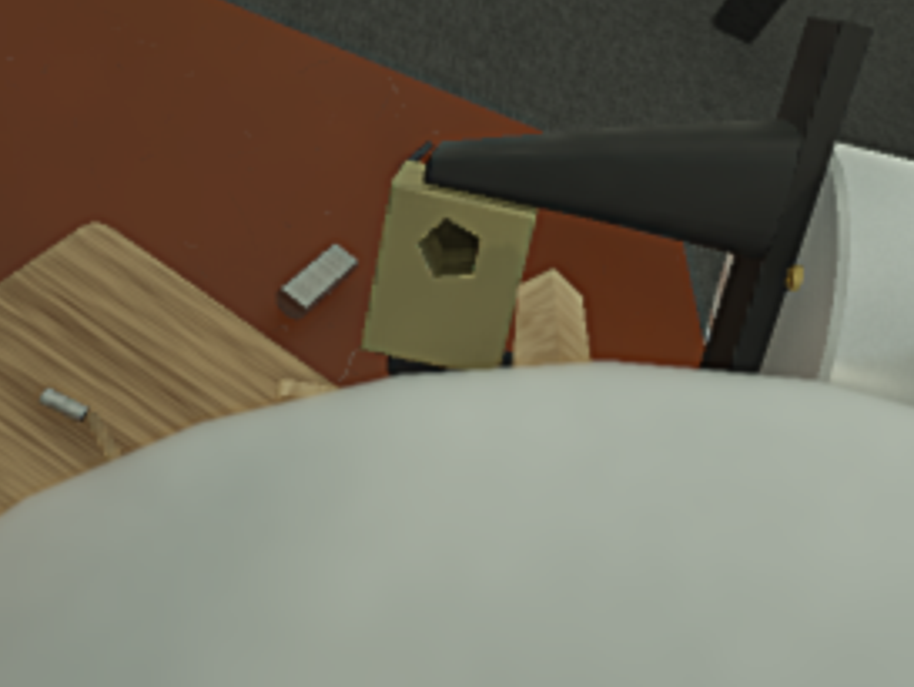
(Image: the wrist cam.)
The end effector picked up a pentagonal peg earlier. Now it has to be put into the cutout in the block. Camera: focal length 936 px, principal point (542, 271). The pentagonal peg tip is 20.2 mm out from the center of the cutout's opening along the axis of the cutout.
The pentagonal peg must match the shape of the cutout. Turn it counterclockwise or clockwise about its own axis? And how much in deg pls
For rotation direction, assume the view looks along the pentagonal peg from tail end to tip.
15 deg counterclockwise
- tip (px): (548, 300)
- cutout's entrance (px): (449, 251)
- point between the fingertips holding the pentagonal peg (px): (552, 437)
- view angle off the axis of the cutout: 17 deg
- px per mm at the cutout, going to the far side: 5.3
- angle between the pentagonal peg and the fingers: 0 deg
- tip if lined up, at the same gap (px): (438, 287)
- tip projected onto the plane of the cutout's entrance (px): (547, 262)
